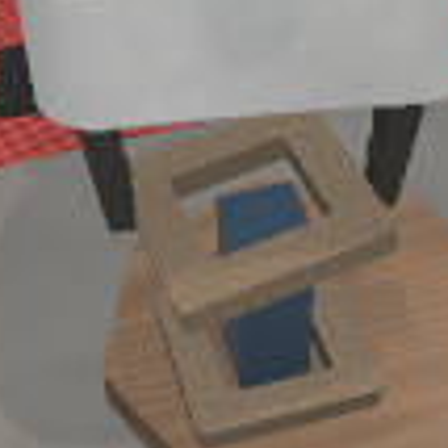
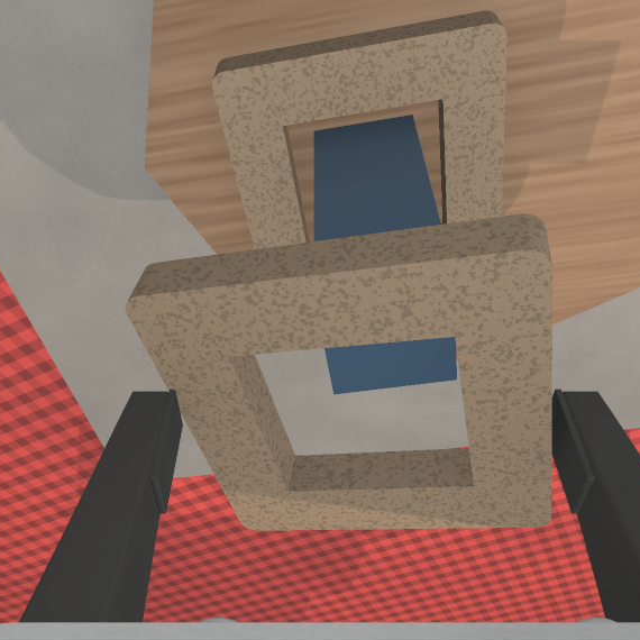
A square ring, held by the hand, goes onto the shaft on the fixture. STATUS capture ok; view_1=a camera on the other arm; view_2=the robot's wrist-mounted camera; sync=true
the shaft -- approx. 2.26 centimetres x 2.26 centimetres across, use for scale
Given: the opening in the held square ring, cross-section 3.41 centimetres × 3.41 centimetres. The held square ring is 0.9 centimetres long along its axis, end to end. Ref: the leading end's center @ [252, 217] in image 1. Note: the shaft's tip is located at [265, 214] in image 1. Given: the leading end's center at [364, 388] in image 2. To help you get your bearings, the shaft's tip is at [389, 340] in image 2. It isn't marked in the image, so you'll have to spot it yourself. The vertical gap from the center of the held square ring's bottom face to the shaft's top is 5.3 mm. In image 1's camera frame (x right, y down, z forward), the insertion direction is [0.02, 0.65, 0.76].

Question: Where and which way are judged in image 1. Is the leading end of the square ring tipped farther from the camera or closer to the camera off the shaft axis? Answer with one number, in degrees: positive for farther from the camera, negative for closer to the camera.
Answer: 3
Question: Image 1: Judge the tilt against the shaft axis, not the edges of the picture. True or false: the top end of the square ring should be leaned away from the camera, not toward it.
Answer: True
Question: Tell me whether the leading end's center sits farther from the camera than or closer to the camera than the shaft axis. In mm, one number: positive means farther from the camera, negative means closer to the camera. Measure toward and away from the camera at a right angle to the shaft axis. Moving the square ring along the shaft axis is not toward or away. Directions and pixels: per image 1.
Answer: -6.8
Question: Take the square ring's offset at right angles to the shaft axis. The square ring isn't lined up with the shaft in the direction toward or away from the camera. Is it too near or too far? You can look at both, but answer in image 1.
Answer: Too near
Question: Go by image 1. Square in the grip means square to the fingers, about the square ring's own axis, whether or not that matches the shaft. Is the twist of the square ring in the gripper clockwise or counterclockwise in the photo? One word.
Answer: counterclockwise
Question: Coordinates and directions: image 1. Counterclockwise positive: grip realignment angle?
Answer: -14°
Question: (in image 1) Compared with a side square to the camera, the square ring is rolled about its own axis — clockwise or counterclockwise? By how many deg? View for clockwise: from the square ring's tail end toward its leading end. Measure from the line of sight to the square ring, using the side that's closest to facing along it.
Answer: 12° counterclockwise
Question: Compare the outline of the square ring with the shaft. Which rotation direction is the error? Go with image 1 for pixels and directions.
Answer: Counterclockwise
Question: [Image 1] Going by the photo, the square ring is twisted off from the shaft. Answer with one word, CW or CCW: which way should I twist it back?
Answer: CW
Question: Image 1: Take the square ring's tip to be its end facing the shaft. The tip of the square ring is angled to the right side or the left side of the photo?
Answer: It is angled to the right side.
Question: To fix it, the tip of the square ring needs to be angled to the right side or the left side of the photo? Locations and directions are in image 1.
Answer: It needs to be angled to the left side.
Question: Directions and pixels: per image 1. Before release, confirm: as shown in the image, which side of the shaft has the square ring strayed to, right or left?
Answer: Left
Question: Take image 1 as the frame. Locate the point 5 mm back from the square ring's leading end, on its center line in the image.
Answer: [250, 205]
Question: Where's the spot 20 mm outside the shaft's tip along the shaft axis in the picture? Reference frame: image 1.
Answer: [265, 160]
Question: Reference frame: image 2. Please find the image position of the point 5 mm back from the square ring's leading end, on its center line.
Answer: [361, 409]
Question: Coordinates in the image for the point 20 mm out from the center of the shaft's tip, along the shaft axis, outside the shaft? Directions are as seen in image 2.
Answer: [399, 425]
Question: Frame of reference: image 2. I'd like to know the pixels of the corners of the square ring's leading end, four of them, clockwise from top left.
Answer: [137, 263], [546, 209], [547, 488], [253, 496]
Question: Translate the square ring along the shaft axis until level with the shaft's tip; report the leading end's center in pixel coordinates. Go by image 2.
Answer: [362, 367]
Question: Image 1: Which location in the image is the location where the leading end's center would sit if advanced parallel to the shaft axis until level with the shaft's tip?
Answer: [253, 231]
